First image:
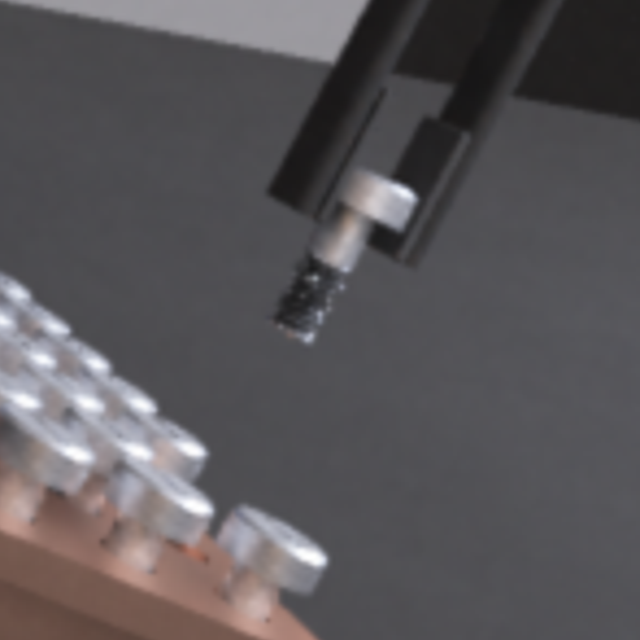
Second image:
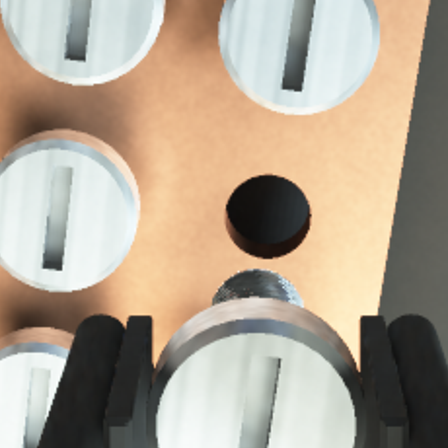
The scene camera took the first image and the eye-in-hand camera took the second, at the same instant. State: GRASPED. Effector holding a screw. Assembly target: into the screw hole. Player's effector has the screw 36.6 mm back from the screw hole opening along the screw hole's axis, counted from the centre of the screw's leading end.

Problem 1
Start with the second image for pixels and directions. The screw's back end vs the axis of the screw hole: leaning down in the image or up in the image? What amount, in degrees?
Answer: 0°
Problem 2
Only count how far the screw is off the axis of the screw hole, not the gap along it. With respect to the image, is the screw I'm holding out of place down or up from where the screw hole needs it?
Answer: up
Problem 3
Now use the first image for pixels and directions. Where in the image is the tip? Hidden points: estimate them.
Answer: (288, 332)
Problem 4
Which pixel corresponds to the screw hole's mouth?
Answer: (183, 546)
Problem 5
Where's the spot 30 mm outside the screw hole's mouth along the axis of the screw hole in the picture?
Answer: (275, 374)
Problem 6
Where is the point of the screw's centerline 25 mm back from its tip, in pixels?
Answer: (365, 186)
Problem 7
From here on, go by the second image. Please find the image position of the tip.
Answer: (256, 312)
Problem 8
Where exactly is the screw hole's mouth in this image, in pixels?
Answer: (267, 217)
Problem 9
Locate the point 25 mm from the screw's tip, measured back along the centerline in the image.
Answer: (256, 416)
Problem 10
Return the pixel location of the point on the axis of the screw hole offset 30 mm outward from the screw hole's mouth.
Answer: (269, 298)
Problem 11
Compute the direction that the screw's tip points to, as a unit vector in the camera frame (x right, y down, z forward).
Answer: [0.00, -0.29, 0.96]
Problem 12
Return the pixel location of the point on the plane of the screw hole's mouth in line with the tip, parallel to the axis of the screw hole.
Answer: (257, 209)
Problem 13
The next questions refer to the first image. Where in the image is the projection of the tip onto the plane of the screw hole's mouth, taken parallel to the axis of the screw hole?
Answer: (175, 542)
